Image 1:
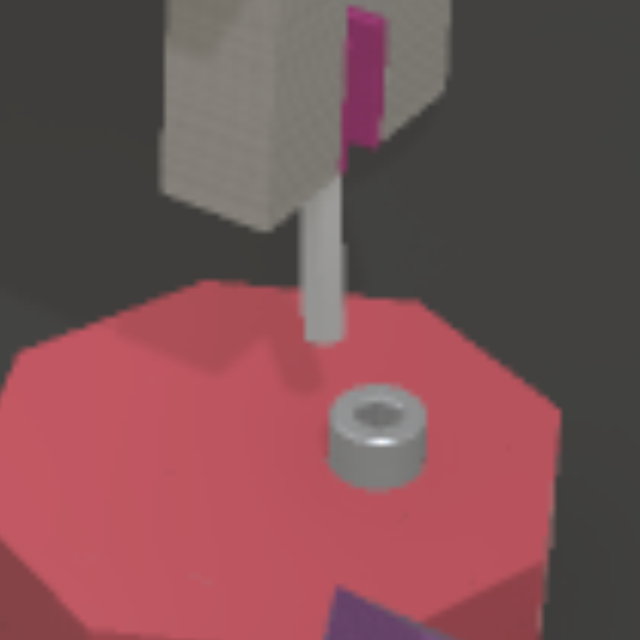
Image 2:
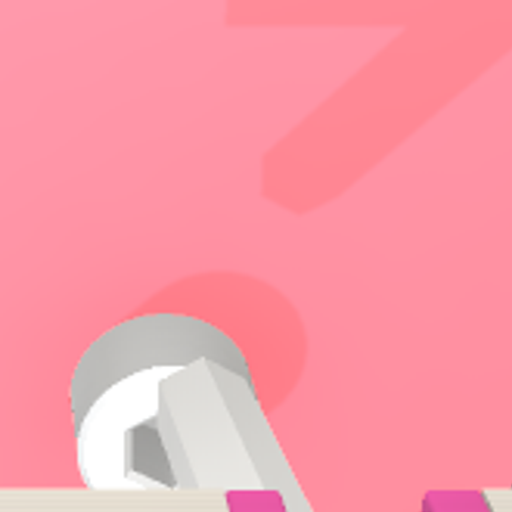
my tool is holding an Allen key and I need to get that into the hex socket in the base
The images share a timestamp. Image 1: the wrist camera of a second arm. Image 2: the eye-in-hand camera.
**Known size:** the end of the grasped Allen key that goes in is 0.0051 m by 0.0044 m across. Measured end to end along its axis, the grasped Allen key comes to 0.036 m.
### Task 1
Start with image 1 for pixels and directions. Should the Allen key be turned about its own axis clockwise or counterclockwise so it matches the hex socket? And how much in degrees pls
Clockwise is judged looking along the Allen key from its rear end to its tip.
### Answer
Counterclockwise, 2°
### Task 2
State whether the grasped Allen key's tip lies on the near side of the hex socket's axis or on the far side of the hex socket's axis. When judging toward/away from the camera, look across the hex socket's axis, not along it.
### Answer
Far side
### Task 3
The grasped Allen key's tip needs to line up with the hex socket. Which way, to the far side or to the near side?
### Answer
Near side
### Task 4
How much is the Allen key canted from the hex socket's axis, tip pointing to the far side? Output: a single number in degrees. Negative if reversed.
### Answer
-5
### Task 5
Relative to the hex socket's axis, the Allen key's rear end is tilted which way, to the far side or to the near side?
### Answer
Far side
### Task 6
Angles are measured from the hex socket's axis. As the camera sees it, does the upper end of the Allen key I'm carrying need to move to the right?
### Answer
Yes
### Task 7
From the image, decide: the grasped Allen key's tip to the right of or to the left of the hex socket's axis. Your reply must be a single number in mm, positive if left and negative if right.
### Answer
+7
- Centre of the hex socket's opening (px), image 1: [378, 411]
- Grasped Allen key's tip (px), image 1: [324, 336]
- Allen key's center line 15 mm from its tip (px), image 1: [321, 211]
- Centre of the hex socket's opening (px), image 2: [173, 452]
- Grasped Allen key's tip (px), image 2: [199, 400]
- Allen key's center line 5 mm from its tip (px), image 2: [220, 448]
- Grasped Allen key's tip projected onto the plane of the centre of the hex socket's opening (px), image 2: [182, 334]
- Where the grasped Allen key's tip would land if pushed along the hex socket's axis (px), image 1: [321, 387]
